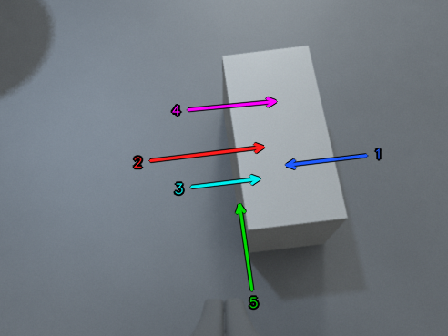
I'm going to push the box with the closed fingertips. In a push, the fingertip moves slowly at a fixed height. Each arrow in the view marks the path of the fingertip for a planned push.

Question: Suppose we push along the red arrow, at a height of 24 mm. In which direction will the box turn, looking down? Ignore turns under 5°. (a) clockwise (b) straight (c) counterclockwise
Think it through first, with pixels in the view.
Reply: The push goes from (150, 160) to (262, 147).
In the view, it goes mostly right.
The center of mass is at (274, 153). Projected to the push's height, it's at (276, 146).
The push's line passes through the center of mass.
Pushing right, through the center of mass, slides it with almost no turn.
Answer: b
